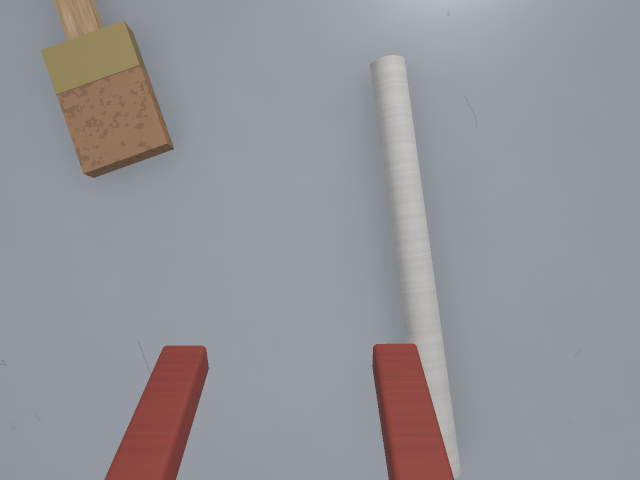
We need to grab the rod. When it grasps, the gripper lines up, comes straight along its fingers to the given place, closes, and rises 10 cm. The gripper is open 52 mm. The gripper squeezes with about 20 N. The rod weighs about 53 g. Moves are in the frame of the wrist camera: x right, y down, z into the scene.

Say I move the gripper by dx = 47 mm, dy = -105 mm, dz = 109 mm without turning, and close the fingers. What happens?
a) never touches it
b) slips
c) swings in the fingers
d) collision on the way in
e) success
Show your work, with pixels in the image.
Open fingertips: (341, 113) and (438, 112)
Their height above the table: 9 mm
Way in: clear.
The fingers overlap it by 13 mm from their tips.
Width at the pads: 18 mm
Once gripped, the pads press on it about 10° from head-on.
Weight: about 53 g
Center of mass: (413, 261)
The pads can hold that.
Answer: e
